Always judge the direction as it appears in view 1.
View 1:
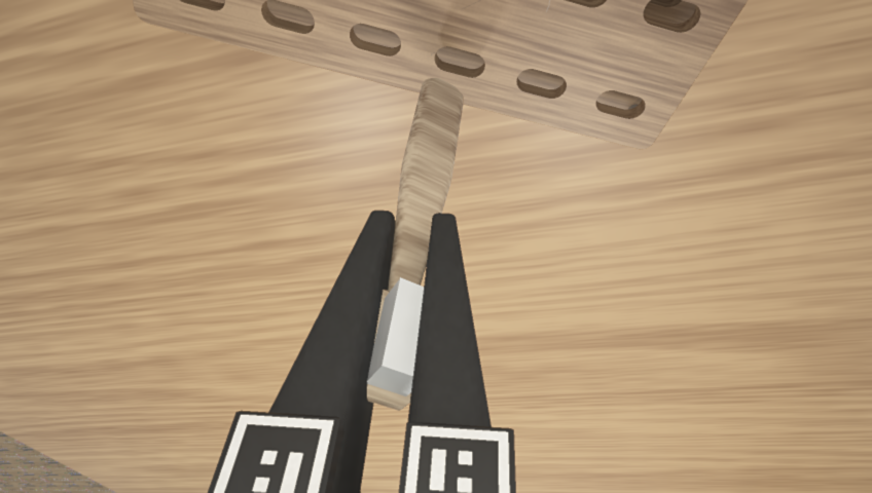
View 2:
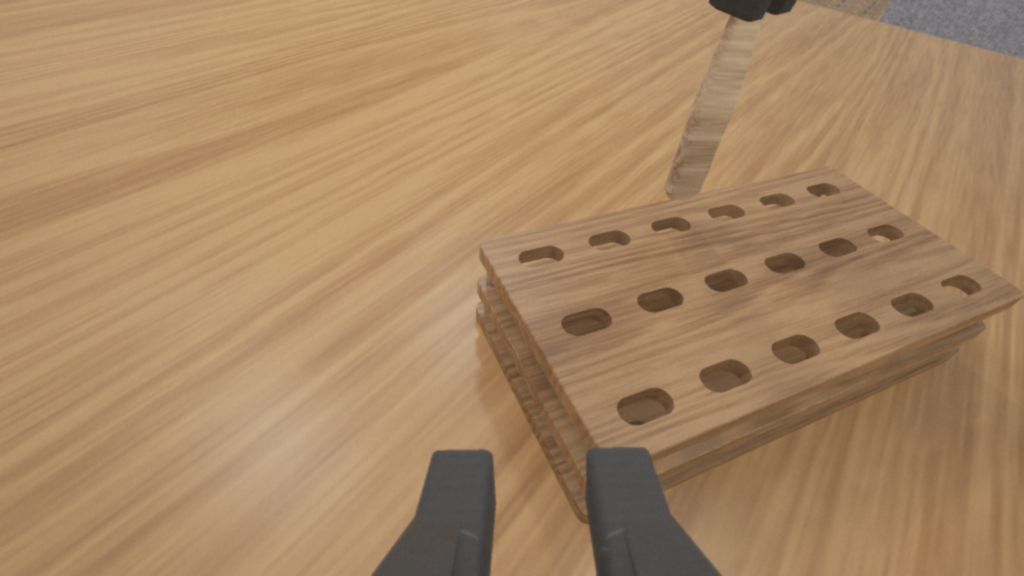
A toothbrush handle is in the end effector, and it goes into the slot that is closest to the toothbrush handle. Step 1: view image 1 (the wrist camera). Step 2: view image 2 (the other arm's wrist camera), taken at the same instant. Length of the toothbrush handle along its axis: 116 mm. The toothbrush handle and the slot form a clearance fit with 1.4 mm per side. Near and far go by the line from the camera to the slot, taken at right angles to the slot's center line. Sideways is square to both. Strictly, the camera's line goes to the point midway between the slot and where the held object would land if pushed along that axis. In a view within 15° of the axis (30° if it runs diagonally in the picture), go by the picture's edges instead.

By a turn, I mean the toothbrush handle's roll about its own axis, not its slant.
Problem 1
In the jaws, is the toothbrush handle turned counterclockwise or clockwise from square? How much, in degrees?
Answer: Clockwise, 27 degrees
